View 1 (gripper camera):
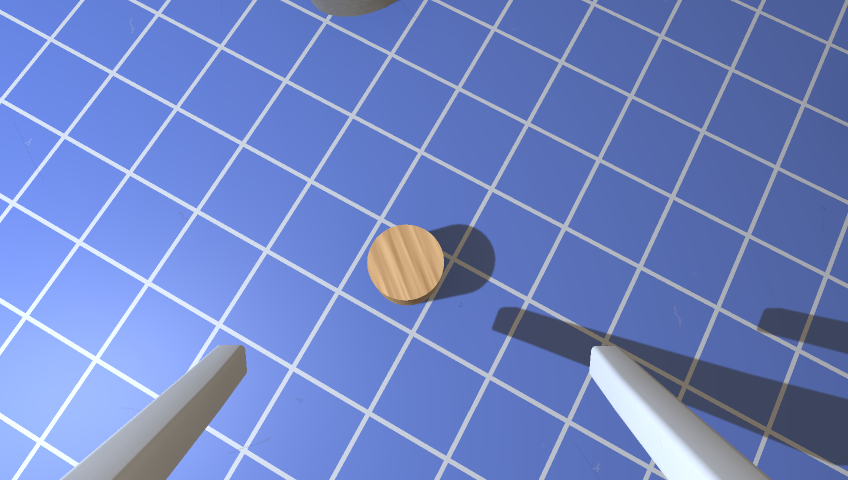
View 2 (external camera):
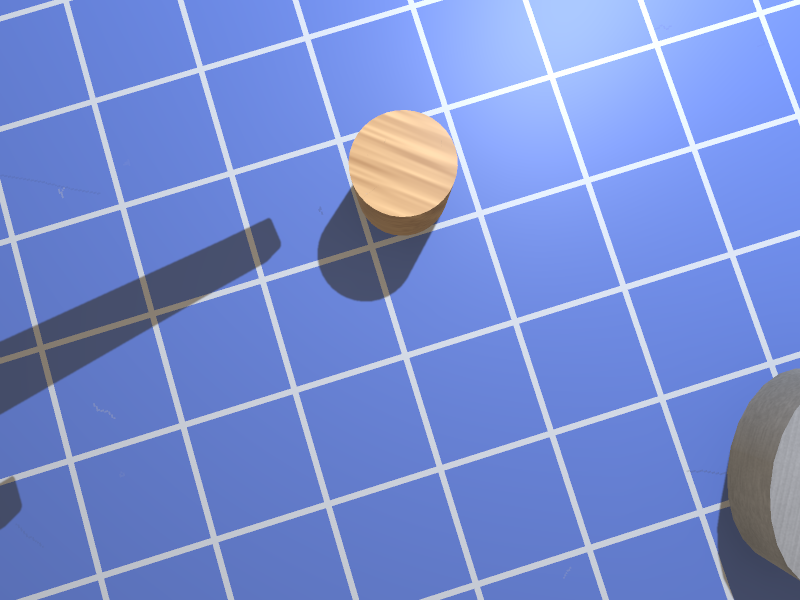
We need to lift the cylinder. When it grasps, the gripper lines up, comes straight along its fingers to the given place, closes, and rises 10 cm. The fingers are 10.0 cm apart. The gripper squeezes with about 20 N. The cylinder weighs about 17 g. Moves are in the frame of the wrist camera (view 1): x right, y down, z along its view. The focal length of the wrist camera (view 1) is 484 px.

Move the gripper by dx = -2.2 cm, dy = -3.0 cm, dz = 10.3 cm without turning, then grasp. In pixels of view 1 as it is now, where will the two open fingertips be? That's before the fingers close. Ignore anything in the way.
[277, 248] and [476, 249]

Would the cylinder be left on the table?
No.

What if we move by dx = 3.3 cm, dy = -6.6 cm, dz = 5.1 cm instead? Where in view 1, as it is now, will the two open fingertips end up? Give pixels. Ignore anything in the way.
[376, 162] and [627, 163]

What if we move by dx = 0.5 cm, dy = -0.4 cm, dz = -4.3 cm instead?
[193, 395] and [688, 395]
